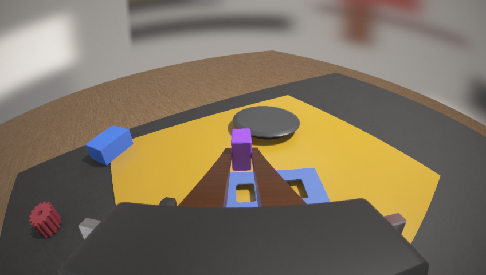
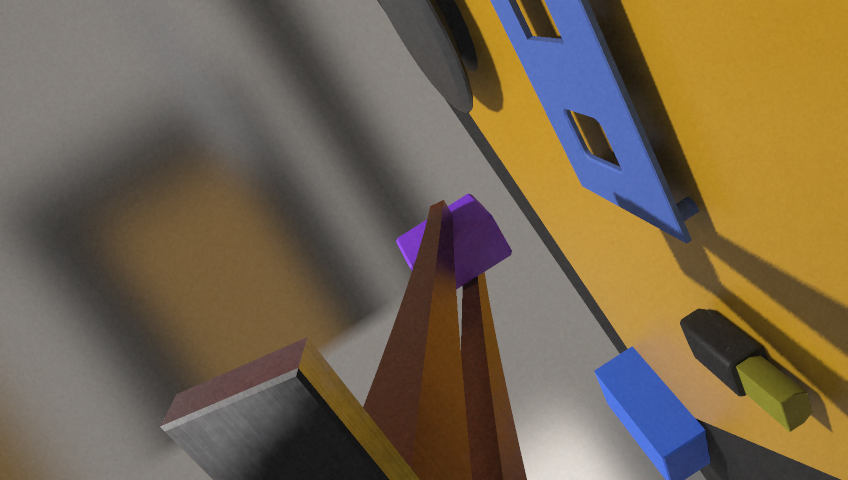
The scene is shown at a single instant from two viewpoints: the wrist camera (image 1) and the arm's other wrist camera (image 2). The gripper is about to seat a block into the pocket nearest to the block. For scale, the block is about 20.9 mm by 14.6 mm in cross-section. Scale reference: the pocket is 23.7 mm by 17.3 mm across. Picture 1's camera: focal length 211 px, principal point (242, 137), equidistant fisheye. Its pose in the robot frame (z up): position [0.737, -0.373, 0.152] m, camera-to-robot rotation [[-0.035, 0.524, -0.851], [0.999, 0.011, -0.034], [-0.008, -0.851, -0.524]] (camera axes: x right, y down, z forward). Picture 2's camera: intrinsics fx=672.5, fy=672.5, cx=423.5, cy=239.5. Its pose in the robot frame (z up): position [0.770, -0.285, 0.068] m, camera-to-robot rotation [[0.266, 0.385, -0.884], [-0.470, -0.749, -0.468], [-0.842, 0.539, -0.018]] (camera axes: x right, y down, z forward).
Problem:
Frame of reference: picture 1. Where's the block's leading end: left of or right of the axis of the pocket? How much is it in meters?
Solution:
Left, 0.003 m
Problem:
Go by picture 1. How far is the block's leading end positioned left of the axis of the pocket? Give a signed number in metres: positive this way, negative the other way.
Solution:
0.003
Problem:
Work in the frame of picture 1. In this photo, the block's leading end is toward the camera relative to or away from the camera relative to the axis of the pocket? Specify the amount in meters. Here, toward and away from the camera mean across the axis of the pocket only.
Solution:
Toward, 0.003 m
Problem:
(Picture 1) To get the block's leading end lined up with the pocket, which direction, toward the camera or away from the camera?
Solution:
Away
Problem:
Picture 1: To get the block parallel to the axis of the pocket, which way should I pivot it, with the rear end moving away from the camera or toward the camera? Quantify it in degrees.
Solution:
Toward, 1.1°
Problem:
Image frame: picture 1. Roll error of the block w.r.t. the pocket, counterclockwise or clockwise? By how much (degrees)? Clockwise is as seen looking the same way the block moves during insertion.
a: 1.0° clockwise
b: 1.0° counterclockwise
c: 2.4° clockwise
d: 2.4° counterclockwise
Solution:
c
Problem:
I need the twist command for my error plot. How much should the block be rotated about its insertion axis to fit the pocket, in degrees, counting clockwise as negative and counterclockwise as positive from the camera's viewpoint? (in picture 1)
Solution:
2.4°
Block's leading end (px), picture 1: (241, 163)
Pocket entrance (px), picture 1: (245, 192)
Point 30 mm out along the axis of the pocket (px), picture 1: (245, 167)
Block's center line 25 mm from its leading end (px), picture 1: (241, 136)
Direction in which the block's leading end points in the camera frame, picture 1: [0.01, 0.86, 0.51]
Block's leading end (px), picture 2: (491, 221)
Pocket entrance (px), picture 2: (591, 140)
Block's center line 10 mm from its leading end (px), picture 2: (461, 240)
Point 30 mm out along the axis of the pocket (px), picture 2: (504, 196)
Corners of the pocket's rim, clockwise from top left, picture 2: (562, 109), (598, 121), (623, 174), (585, 157)
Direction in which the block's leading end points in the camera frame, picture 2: [0.85, -0.53, 0.00]
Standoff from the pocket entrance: 0.037 m
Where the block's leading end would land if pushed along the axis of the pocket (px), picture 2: (600, 151)
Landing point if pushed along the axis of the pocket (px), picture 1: (242, 194)
